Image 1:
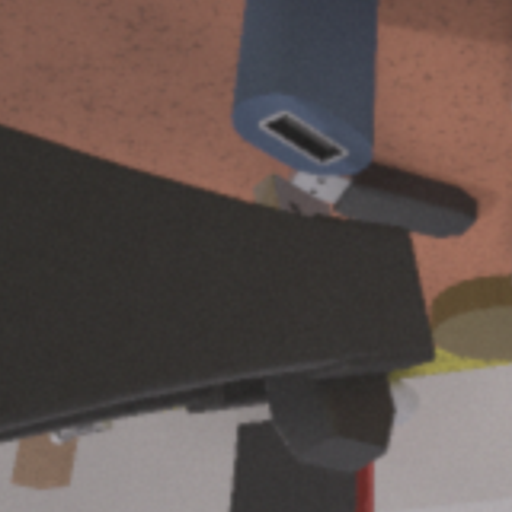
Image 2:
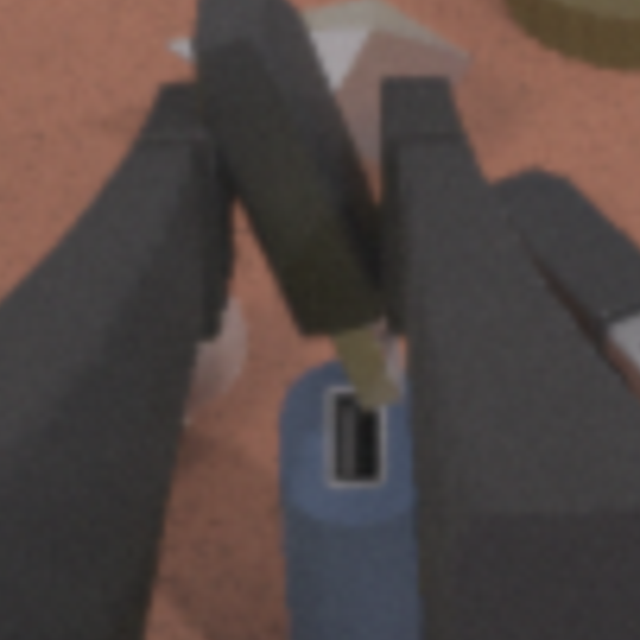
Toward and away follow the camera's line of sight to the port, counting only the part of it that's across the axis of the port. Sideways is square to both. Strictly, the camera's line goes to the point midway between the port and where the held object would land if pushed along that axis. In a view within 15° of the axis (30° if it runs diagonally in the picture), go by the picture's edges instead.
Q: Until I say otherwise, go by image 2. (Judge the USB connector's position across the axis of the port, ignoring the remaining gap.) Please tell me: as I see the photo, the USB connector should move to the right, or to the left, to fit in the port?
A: To the left

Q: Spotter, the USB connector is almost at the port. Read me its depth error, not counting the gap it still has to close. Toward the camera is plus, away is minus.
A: -1.0 mm

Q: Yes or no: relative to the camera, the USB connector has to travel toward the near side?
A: Yes

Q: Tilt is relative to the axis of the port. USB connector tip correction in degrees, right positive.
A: -17

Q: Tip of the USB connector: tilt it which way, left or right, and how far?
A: 17° to the left

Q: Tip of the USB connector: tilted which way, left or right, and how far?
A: 17° to the right
